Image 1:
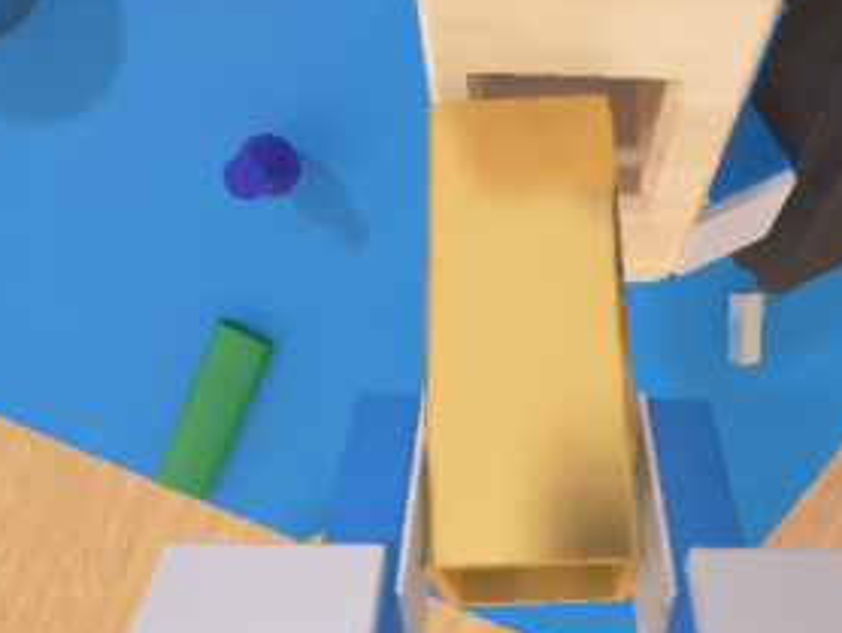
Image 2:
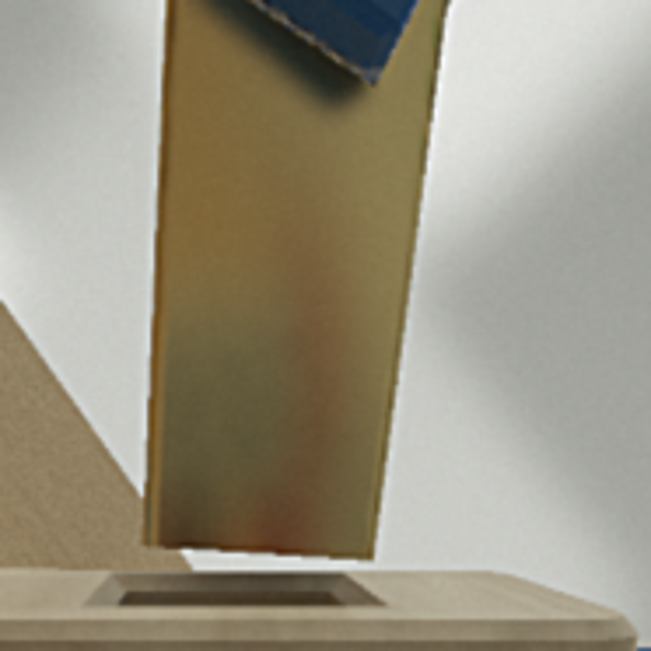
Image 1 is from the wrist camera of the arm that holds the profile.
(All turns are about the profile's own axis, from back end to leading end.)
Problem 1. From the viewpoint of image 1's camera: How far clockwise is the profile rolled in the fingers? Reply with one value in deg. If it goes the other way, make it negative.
-3.4
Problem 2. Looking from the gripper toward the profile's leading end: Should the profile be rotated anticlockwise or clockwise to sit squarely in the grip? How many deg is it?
3.4° clockwise
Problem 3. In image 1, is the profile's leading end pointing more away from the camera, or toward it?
away
